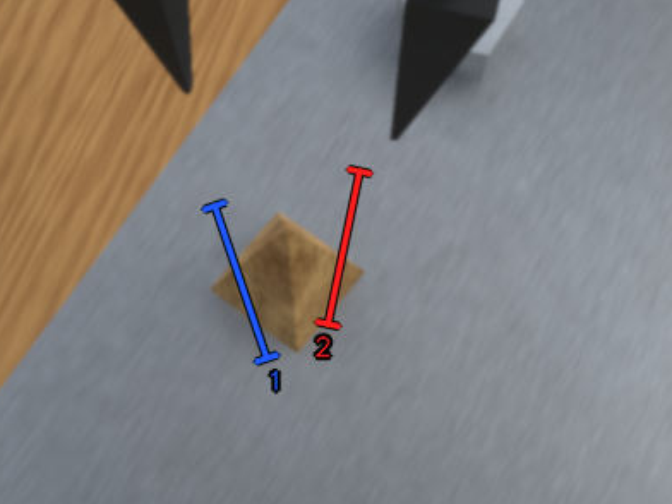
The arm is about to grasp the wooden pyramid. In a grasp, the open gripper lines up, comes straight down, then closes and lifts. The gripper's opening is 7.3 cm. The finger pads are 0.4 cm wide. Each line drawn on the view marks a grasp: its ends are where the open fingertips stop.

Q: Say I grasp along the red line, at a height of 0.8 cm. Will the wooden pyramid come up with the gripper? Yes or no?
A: No
